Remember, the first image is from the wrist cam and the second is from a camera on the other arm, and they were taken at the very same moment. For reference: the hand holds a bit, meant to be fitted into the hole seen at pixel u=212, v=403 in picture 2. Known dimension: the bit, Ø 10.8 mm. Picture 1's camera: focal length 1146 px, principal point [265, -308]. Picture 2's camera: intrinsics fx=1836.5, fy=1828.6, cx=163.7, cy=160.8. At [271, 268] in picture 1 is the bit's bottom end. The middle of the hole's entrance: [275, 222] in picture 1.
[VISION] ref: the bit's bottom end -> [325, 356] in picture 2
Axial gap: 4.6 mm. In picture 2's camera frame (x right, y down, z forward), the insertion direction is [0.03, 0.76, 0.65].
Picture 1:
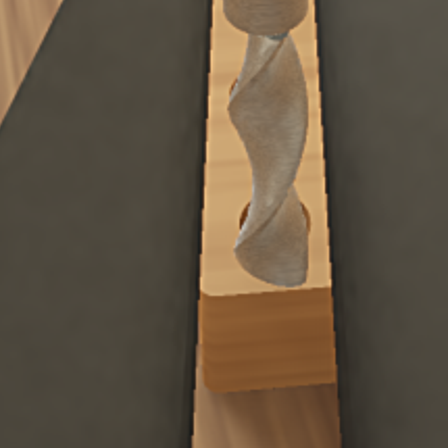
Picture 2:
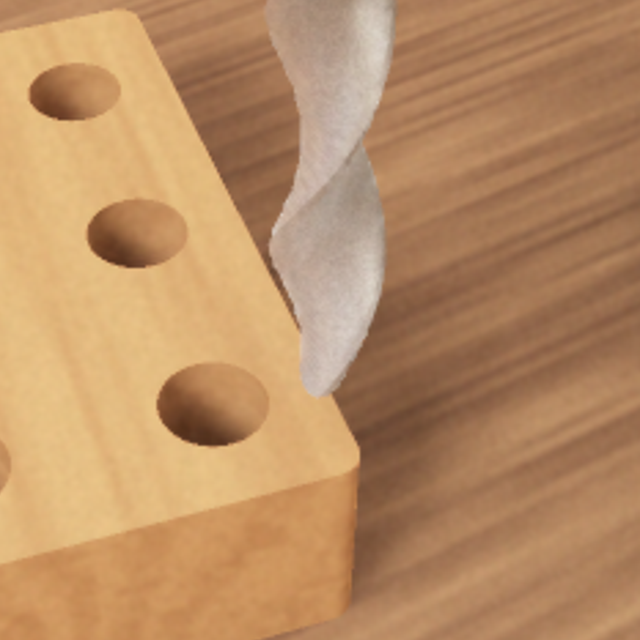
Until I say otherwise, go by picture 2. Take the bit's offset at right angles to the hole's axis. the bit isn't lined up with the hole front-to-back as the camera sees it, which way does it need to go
forward, toward the camera
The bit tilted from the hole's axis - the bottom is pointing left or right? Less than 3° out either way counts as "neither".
neither
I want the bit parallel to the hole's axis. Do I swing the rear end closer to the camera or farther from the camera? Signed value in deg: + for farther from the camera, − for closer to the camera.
+1
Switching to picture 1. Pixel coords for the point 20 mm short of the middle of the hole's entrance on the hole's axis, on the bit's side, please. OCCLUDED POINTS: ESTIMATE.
[275, 129]
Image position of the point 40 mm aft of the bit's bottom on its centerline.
[266, 55]
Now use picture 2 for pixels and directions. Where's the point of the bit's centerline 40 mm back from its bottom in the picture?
[330, 30]
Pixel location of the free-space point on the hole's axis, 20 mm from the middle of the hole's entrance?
[211, 256]
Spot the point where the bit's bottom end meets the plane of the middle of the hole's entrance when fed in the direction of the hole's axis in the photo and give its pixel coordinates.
[324, 388]
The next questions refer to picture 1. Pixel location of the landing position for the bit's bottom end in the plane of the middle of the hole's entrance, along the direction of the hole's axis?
[271, 289]
